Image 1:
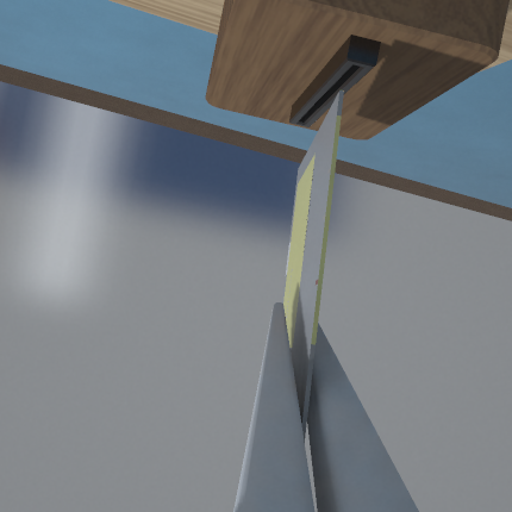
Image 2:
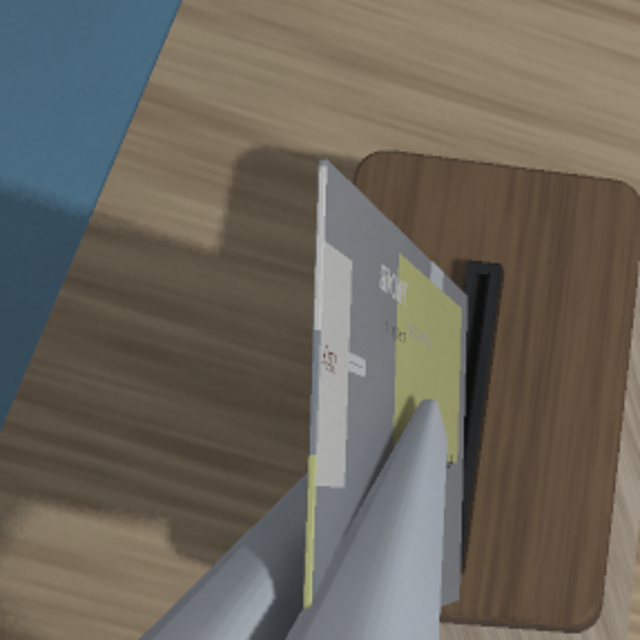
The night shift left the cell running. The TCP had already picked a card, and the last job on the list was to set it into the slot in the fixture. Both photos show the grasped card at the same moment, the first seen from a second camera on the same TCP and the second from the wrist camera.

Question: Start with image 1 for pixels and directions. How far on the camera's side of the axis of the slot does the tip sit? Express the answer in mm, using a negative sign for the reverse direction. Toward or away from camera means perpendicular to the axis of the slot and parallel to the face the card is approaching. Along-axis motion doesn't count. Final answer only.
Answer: 8.8
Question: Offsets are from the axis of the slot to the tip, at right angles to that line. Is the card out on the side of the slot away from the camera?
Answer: No
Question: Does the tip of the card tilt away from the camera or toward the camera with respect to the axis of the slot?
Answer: Away
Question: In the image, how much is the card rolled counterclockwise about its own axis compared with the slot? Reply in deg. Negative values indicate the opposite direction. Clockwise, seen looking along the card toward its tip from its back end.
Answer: 5
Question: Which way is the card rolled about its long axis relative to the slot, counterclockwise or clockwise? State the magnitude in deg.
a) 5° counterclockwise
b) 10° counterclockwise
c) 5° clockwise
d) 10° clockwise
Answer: a
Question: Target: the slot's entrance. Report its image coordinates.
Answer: [324, 99]
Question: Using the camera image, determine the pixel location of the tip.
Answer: [317, 135]
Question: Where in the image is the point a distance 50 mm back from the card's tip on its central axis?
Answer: [293, 340]
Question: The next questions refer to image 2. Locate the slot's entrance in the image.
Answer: [464, 411]
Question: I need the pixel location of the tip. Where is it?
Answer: [461, 446]
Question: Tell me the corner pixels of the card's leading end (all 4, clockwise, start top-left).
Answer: [462, 303], [467, 303], [459, 591], [454, 591]
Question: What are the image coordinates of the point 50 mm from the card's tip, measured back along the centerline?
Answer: [393, 426]
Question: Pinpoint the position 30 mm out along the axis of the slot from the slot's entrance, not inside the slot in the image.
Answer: [443, 374]
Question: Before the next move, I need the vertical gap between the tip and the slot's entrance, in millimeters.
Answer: 11.6 mm
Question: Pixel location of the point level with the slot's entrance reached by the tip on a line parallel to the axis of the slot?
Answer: [468, 457]
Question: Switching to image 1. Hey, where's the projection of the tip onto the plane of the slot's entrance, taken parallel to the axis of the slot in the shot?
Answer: [326, 89]
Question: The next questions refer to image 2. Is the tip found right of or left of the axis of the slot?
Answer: Right
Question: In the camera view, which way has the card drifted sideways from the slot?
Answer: To the right
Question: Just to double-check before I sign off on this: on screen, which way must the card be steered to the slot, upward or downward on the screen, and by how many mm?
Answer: Upward, 8.7 mm
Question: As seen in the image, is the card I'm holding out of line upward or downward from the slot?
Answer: downward
